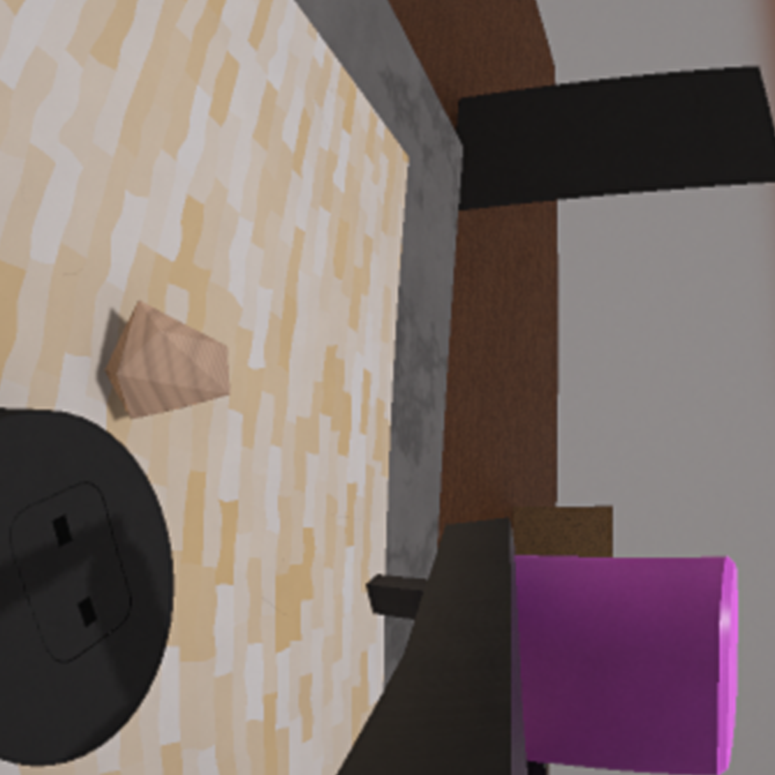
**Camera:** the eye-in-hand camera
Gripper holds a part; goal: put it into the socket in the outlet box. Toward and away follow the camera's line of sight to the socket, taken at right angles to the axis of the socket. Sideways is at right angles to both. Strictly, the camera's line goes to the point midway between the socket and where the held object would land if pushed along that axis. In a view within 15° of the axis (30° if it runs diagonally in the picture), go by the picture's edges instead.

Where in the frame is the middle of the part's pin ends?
(384, 643)

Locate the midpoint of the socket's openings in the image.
(74, 572)

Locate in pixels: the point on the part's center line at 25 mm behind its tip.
(510, 660)

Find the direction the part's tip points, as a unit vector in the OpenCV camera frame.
[-0.92, 0.09, 0.38]

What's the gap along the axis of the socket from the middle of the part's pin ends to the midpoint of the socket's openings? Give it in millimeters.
82.0 mm

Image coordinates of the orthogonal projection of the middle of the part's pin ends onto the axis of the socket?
(376, 627)

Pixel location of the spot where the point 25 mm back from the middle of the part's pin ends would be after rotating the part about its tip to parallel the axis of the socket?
(517, 654)

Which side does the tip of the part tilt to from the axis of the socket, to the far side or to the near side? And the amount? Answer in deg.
8 degrees to the far side

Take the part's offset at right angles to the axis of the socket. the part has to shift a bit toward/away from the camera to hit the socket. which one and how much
toward, 4.4 mm

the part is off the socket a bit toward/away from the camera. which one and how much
away, 4.4 mm

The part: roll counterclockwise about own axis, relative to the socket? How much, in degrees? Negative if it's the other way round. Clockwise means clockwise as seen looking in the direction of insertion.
0

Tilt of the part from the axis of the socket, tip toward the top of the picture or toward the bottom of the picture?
Up

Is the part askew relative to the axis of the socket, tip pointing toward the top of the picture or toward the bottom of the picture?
Up
